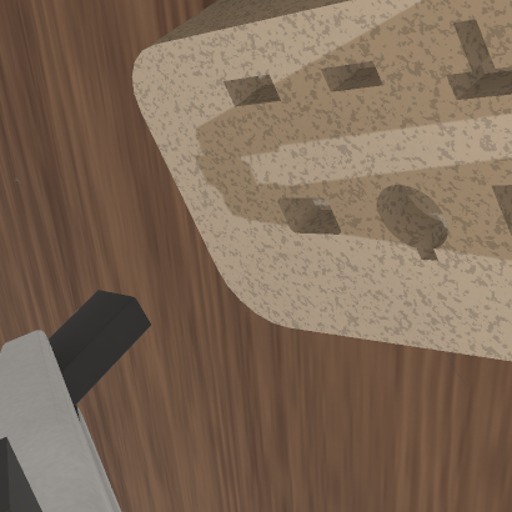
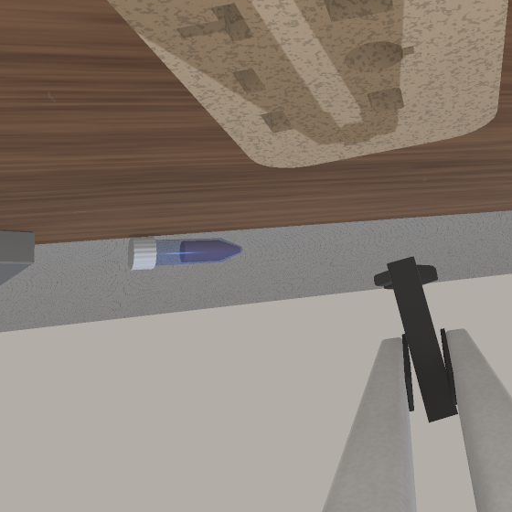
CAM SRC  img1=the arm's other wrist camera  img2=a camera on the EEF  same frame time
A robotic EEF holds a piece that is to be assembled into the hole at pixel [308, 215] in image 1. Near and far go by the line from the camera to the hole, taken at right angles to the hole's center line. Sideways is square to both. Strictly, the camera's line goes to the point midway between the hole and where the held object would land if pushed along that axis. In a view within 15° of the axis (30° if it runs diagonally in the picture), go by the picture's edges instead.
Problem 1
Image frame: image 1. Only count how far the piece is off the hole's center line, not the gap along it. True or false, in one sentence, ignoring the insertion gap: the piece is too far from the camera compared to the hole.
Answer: True, it is too far from the camera.
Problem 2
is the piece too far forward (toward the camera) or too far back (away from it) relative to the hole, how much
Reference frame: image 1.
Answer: too far back, 8.1 mm
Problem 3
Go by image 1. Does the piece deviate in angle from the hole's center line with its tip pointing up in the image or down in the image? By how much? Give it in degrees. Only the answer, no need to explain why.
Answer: 5° up
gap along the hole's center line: 33.5 mm
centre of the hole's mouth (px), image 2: (386, 100)
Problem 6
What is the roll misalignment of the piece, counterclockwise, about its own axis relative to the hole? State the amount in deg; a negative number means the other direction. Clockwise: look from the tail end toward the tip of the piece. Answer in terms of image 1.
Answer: -3
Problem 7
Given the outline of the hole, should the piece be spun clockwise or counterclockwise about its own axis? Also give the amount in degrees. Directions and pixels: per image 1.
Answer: 3° counterclockwise
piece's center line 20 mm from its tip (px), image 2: (426, 357)
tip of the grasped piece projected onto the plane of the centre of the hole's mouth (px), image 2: (376, 123)
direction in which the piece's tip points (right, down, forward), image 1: [0.68, -0.57, 0.46]
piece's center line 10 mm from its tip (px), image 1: (82, 349)
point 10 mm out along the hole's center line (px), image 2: (394, 143)
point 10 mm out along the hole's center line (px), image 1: (272, 248)
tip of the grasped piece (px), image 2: (401, 264)
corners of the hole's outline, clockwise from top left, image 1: (275, 197), (326, 197), (343, 234), (291, 232)
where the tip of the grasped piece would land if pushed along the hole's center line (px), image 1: (252, 198)
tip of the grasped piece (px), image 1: (123, 307)
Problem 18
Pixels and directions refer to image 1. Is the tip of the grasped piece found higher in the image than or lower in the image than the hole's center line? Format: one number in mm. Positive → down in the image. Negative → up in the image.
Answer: -8.4
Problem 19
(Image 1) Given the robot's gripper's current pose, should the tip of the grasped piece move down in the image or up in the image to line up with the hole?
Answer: down
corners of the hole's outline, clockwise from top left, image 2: (366, 93), (400, 86), (404, 107), (373, 114)
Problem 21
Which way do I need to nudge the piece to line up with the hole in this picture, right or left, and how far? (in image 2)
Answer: Right, 3.0 mm
